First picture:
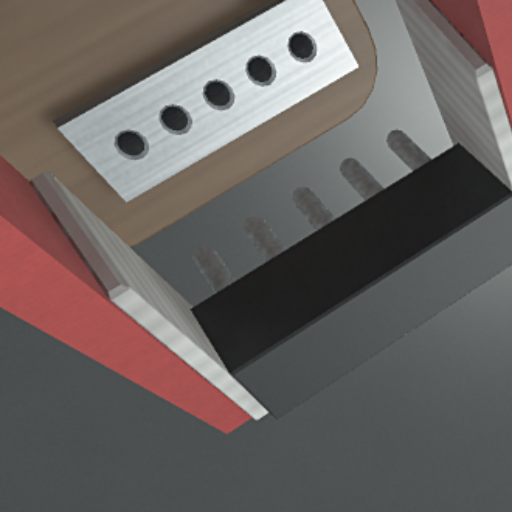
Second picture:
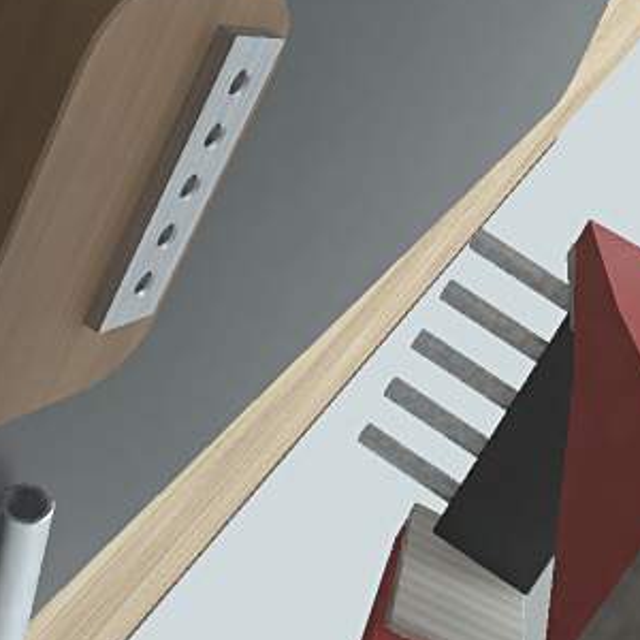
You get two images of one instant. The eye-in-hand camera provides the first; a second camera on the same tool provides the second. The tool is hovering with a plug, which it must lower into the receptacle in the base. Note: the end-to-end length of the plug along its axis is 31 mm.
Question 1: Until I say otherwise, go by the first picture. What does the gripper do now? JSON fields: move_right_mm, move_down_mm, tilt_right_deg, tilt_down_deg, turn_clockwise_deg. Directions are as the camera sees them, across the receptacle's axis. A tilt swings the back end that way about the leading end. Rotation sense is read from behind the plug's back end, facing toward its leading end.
{"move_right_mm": 0.0, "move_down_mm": 0.3, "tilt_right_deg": 0, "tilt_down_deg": 1, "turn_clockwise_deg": 0}
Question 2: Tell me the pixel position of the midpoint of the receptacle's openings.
(218, 95)
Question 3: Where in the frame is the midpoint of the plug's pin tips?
(303, 197)
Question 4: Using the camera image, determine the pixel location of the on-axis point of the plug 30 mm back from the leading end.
(391, 302)
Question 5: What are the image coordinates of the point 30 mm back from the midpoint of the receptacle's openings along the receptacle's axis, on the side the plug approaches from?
(285, 176)
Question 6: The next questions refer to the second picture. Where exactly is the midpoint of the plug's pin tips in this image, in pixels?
(417, 338)
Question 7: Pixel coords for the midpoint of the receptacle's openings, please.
(191, 187)
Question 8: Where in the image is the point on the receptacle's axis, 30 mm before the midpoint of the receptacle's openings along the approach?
(372, 307)
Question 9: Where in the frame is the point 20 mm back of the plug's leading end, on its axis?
(542, 420)
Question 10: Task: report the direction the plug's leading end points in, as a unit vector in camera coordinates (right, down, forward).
[-0.83, -0.55, 0.08]
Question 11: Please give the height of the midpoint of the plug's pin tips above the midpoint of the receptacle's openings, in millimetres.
37.5 mm
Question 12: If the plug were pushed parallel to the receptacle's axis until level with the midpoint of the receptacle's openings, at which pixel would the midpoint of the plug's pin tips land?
(190, 187)
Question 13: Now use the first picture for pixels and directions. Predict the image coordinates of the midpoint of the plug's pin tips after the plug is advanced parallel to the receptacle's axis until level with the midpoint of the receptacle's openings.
(217, 93)
